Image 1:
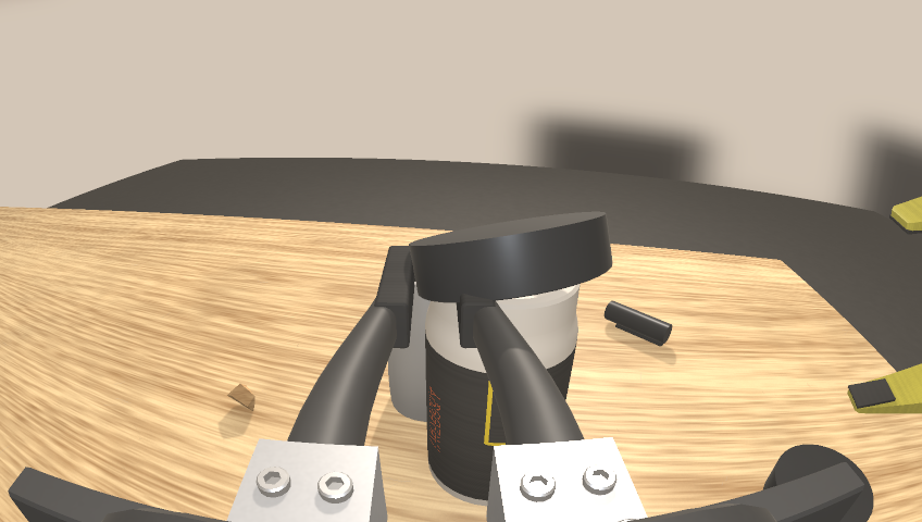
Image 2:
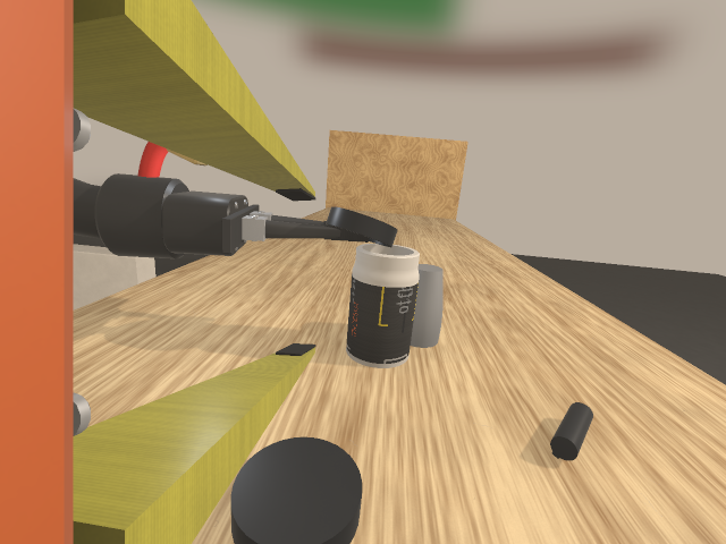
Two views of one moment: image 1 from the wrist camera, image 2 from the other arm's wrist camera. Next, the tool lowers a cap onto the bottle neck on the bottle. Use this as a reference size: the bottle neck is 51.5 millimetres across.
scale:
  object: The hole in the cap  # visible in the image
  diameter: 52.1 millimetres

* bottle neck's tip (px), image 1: (505, 270)
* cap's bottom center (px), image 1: (514, 276)
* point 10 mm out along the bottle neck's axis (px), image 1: (507, 243)
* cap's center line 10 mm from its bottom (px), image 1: (509, 241)
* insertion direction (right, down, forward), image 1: [-0.02, 0.93, 0.38]
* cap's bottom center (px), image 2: (358, 236)
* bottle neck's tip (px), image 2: (388, 249)
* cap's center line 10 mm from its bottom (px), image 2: (362, 224)
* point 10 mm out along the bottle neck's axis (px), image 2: (389, 237)
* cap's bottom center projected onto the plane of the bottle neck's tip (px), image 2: (357, 247)
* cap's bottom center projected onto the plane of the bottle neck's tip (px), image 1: (512, 304)

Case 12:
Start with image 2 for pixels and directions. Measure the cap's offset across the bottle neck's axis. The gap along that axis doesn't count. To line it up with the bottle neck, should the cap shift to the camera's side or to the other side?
the other side

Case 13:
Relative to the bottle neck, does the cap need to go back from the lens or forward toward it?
Back from the lens, 3 mm.

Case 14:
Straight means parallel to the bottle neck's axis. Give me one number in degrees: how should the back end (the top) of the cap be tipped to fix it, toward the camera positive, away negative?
+13°

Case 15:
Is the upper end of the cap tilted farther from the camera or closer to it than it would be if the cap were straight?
farther

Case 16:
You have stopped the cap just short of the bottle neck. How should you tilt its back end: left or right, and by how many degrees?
Left, 14°

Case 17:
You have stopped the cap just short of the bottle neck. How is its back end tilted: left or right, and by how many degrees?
Right, 14°
